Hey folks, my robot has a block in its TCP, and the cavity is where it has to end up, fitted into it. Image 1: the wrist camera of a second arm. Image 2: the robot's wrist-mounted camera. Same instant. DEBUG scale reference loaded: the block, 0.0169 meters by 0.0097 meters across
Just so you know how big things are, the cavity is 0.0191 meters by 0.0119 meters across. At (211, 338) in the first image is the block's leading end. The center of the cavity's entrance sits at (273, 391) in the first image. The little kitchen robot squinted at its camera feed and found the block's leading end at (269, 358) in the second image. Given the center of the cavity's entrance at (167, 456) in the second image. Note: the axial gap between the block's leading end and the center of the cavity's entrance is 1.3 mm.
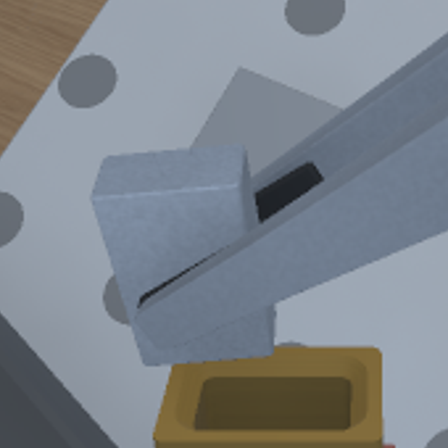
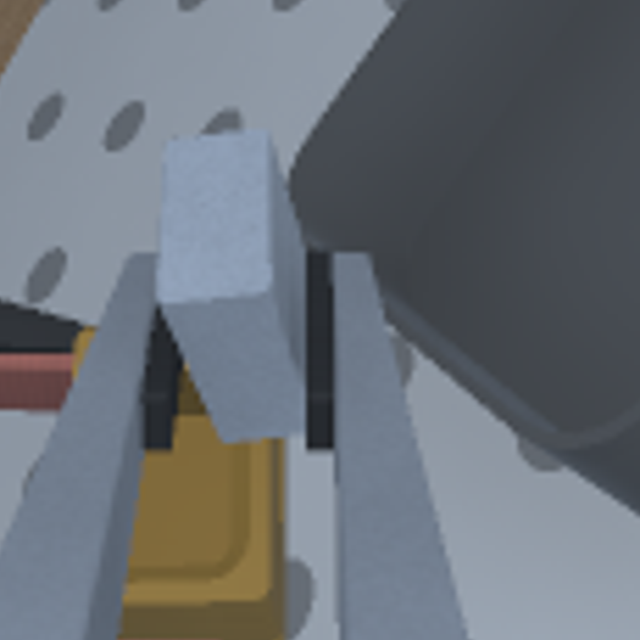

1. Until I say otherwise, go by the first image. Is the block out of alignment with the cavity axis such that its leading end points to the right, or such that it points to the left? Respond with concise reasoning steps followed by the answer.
Leading end at (211, 338)
20 mm back along its center line: (178, 208)
If it were straight, that would be at (195, 198)
The difference has a component of 17.4 px to the left
At about 8.56 px/mm, that's 17.4 / 8.56 = 2.0 mm
Its rear end leans asin(2.0 / 20) = 6° that way, so its leading end points to the right
So: right
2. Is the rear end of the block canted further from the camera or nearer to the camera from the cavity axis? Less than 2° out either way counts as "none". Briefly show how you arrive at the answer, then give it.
Leading end at (211, 338)
20 mm back along its center line: (178, 208)
If it were straight, that would be at (195, 198)
The difference has a component of 7.0 px nearer to the camera
At about 3.66 px/mm, that's 7.0 / 3.66 = 1.9 mm
Its rear end leans asin(1.9 / 20) = 5° that way, so its leading end points further from the camera
So: nearer
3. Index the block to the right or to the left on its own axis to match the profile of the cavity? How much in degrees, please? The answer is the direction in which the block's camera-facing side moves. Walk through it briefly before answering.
Across its leading end, its midline runs from (147, 344) to (275, 333)
Matched to the cavity, that would run from (147, 343) to (275, 334)
So it's rolled about 1° to the right
So: left, 1°
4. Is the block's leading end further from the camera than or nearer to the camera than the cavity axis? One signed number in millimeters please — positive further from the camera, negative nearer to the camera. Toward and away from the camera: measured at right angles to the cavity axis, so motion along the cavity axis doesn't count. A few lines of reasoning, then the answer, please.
The first image: leading end at (211, 338), cavity at (273, 391)
The second image: leading end at (269, 358), cavity at (167, 456)
Let g be the gap along the axis, d the offset away from the first image's camera, and s the offset to the right in the first image
s ≈ -7.2 mm
In the first image it looks 7.4 mm out along the axis: 0.81 g + 0.59 d + 0.02 s = 7.4
In the second image it looks 12.3 mm across the axis (right is positive): 0.98 d - 0.21 s = 12.3
Solving: g = 1.3 mm, d = 11.0 mm
So: 11.0
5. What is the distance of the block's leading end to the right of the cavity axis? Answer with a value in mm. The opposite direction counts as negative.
-7.2
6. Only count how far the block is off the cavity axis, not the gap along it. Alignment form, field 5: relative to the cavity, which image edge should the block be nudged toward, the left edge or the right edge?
Right edge
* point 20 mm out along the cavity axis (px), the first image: (263, 247)
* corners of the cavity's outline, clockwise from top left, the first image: (203, 363), (351, 363), (350, 420), (189, 420)
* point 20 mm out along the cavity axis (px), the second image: (136, 366)
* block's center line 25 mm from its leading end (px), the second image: (214, 211)
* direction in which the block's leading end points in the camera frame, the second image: [0.17, 0.66, 0.73]
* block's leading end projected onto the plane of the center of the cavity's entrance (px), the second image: (270, 364)
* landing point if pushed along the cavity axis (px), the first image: (212, 347)
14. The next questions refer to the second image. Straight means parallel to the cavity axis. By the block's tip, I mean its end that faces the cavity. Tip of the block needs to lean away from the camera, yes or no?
Yes
